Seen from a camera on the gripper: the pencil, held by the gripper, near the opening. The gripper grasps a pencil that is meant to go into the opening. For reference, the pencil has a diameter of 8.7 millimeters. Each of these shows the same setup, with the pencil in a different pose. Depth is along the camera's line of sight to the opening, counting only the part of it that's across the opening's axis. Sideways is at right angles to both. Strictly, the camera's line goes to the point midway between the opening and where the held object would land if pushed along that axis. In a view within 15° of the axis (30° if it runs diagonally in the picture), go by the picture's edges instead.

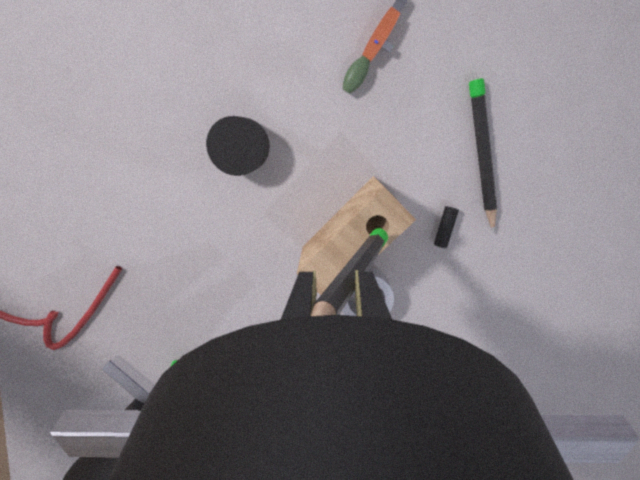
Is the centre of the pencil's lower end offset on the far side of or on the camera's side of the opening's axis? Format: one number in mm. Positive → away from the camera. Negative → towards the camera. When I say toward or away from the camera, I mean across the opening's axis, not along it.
2.0

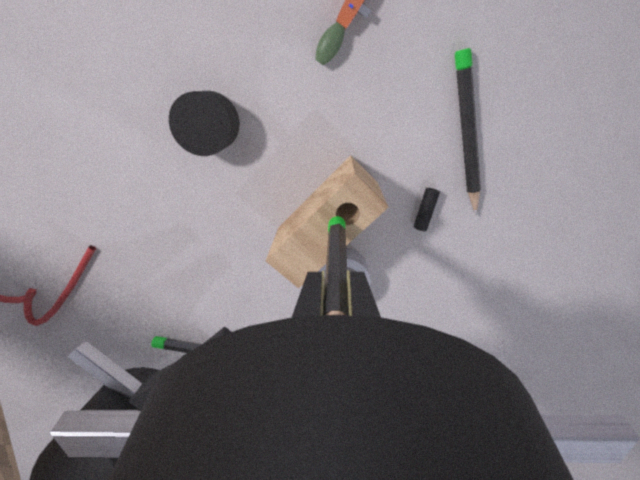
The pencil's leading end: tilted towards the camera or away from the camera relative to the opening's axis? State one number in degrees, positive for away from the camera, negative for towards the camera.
-0.6
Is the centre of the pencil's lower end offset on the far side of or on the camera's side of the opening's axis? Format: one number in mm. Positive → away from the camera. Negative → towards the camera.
4.4

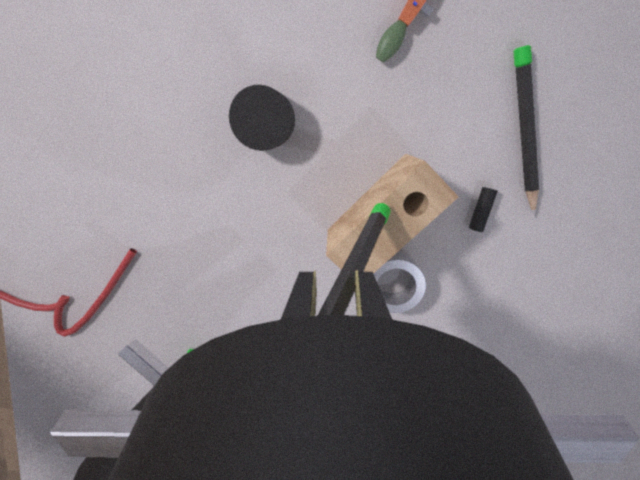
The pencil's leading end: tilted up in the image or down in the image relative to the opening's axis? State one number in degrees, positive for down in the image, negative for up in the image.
-15.1
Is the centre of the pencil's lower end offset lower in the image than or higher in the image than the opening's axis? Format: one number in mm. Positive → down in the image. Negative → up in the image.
2.6

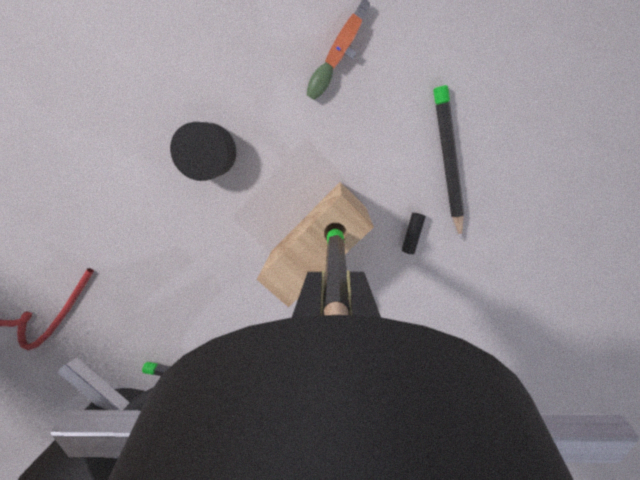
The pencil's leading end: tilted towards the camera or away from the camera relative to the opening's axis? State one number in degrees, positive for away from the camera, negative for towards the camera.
0.0
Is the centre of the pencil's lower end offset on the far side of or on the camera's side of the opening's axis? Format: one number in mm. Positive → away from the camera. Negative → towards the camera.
0.0

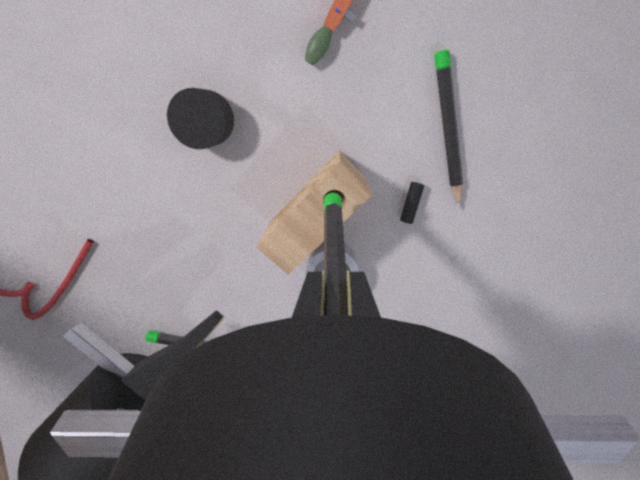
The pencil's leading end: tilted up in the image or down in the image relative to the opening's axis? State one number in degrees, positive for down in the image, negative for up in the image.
-16.9
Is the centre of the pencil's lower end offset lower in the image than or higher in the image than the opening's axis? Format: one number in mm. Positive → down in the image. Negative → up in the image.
-4.5

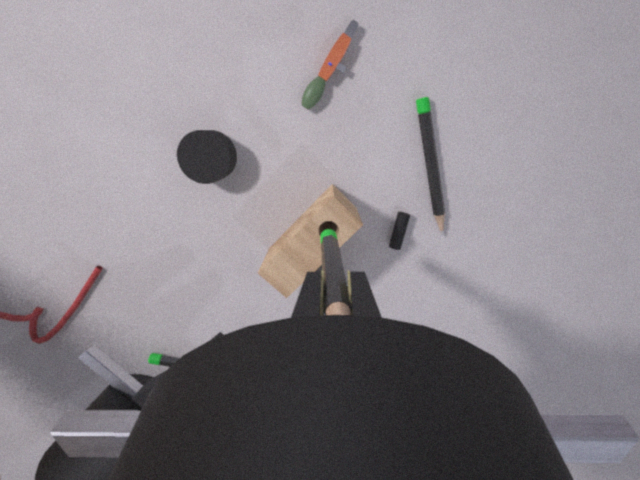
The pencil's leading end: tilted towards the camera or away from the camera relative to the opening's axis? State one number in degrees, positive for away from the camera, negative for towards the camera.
-0.1
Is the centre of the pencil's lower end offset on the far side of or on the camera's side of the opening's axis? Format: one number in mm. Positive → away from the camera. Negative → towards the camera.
-4.6

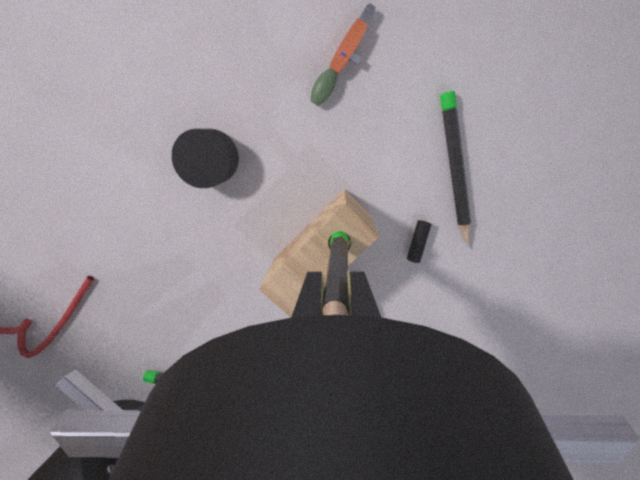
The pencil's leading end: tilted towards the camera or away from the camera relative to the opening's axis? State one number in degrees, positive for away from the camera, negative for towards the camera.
0.6
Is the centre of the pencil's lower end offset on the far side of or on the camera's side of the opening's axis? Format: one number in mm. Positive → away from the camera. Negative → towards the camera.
-2.8

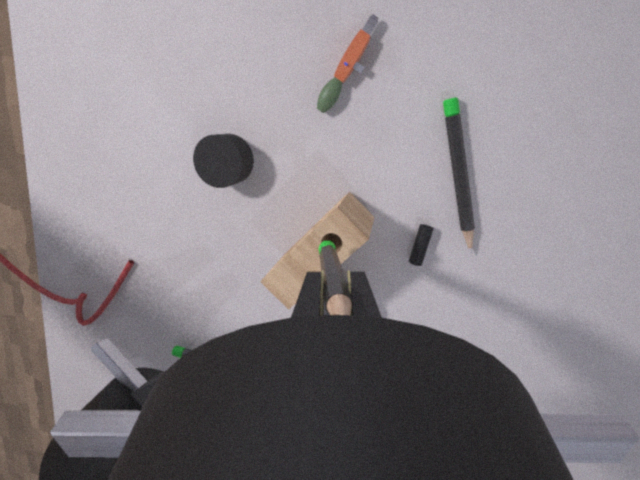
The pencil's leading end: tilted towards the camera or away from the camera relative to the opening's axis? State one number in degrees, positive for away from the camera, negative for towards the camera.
12.7
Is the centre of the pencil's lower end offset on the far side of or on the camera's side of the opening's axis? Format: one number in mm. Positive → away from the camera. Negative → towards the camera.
-1.6
